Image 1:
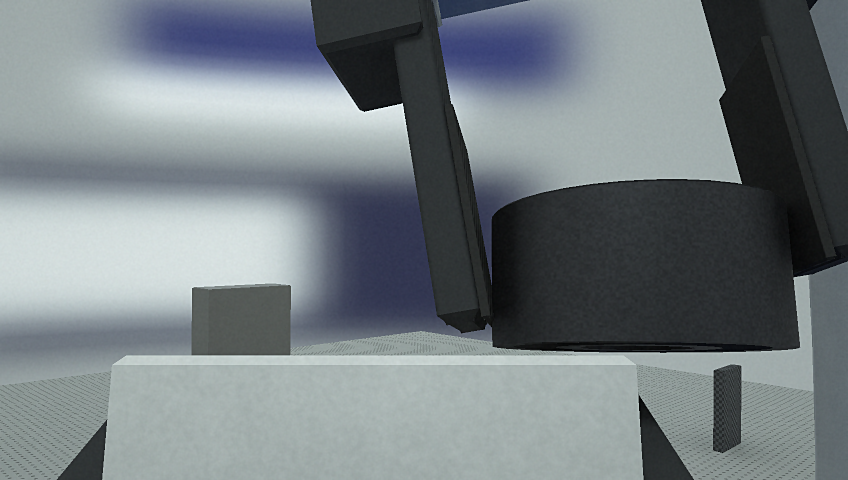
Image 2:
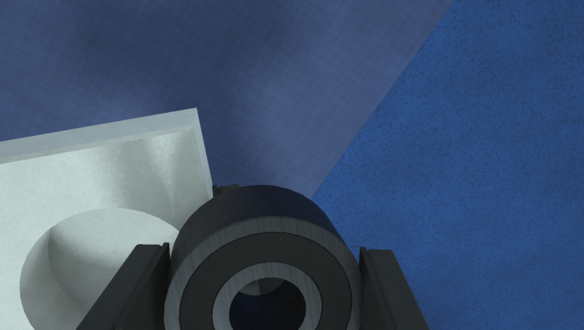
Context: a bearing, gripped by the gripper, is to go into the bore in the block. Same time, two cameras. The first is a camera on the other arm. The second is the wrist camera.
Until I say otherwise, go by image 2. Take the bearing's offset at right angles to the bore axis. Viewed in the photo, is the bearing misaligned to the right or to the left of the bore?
Right
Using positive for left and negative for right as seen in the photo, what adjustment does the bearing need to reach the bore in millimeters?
+32.5 mm
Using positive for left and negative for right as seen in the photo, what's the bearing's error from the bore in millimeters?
-32.5 mm
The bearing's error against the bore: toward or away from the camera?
Toward
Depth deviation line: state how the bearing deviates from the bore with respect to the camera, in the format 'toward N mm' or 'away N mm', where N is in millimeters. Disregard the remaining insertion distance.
toward 9.3 mm
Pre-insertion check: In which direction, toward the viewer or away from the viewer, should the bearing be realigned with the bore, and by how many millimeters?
Away from the viewer, 9.3 mm
